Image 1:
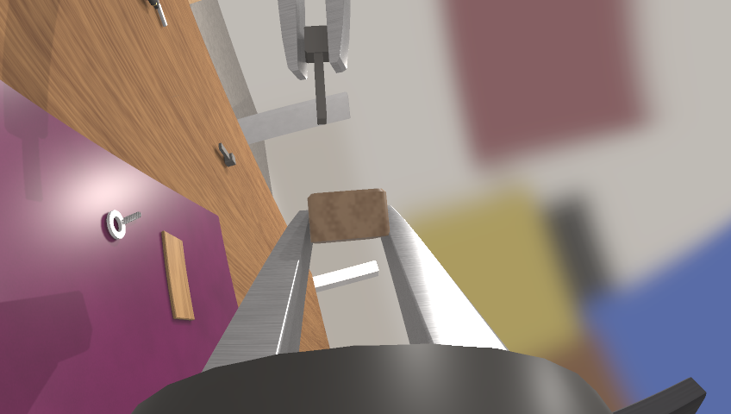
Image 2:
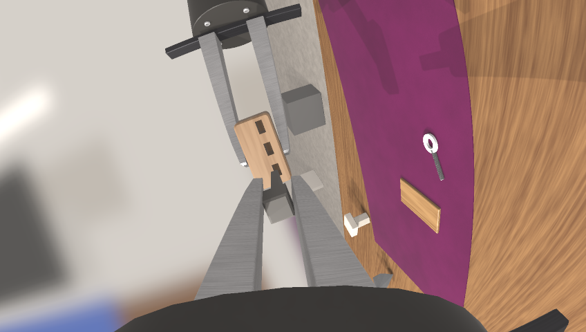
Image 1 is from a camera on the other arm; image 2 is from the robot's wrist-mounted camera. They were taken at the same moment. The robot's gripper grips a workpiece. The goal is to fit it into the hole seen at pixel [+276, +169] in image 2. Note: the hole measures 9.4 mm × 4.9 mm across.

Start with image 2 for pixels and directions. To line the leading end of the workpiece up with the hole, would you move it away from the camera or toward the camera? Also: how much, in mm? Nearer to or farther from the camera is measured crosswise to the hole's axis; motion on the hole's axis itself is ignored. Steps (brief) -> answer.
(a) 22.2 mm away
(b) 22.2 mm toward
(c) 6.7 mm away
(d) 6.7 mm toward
Image 2: tip at (276, 176), hole at (276, 169)
Image 1: tip at (322, 121), hole at (331, 205)
Let g be the gap along the axis, d the offset away from image 2's camera, and s the offset to the right in image 2
s ≈ -0.5 mm
In image 2 it looks 4.2 mm out along the axis: 0.29 g + 0.96 d = 4.2
In image 1 it looks 37.1 mm out along the axis: 0.99 g - 0.11 d - 0.03 s = 37.1
Solving: g = 36.7 mm, d = -6.7 mm
So: c
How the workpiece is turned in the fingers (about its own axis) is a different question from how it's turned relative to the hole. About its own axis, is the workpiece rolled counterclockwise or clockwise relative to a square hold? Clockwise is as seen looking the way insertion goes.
counterclockwise
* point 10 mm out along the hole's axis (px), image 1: (329, 183)
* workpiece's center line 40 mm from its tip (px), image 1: (317, 44)
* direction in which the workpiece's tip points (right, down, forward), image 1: [0.09, 0.99, -0.10]
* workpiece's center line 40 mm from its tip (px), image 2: (278, 203)
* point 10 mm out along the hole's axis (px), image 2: (277, 174)
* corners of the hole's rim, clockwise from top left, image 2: (271, 165), (277, 162), (282, 174), (276, 176)
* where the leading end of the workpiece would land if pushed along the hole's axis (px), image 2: (275, 161)
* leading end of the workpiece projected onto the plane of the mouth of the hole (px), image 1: (328, 204)
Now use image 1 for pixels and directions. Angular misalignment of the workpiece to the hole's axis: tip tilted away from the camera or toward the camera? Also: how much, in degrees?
0 degrees
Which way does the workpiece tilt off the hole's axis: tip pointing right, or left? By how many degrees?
0 degrees
